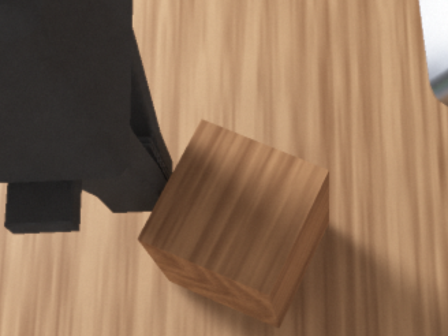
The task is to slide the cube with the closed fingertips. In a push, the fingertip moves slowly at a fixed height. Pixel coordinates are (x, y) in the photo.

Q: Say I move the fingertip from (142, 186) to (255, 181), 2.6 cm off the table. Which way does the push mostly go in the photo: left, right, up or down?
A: right

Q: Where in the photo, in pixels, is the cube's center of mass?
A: (242, 230)

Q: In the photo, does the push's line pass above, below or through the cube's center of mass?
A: Above it

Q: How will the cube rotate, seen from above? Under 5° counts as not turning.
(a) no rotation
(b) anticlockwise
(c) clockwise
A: c
